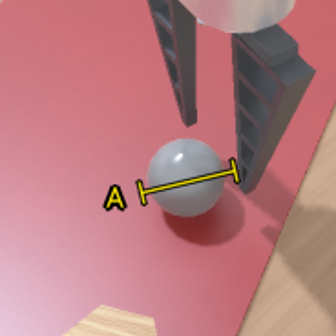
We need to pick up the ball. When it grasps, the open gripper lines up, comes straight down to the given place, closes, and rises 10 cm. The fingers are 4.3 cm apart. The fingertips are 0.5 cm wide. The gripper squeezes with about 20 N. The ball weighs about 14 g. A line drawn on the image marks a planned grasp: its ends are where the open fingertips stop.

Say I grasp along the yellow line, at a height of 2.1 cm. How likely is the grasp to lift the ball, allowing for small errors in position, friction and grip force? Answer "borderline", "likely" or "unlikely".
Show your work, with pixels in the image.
Open fingertips: (141, 192) and (234, 170)
Way in: clear.
The fingers overlap it by 1.4 cm from their tips.
Width at the pads: 3.3 cm
Once gripped, the pads press on it about 15° from head-on.
Weight: about 14 g
Center of mass: (186, 177), 0.6 cm horizontally from the middle of where it's gripped
The pads can hold that.
Answer: likely
